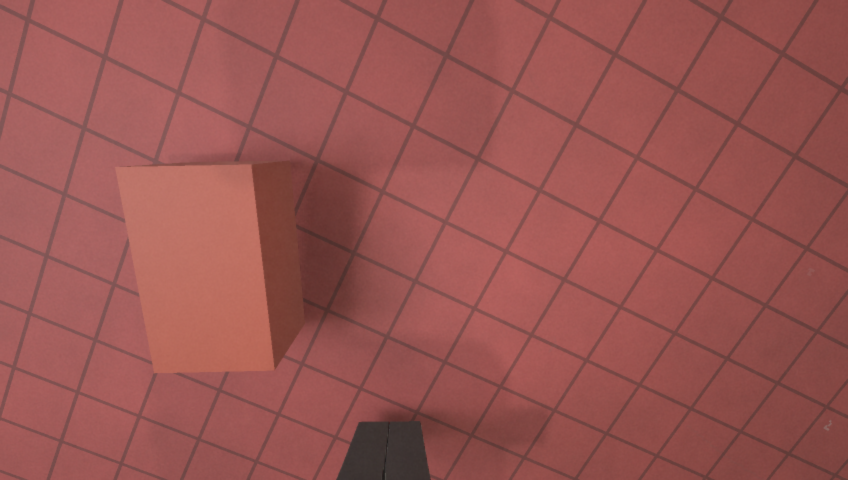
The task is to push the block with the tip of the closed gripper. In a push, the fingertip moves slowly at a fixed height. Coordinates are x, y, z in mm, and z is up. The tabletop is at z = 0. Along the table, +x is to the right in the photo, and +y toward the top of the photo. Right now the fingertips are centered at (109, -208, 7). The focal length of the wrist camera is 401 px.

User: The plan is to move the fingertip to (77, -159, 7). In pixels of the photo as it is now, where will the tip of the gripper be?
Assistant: (275, 294)

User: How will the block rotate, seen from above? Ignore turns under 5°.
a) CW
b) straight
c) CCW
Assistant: b
